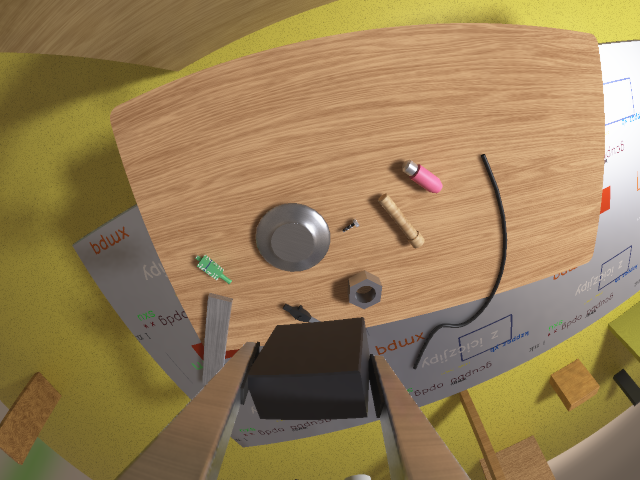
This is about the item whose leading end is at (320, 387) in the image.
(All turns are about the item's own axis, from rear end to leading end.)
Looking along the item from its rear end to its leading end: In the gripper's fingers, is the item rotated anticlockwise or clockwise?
clockwise
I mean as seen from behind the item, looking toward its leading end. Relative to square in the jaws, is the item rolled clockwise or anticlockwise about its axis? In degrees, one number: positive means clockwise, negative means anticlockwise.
9
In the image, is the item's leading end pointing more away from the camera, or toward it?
away
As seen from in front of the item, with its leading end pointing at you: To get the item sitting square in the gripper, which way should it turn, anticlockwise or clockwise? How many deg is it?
9° clockwise
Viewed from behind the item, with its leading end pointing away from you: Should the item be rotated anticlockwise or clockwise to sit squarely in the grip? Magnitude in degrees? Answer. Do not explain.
9° anticlockwise
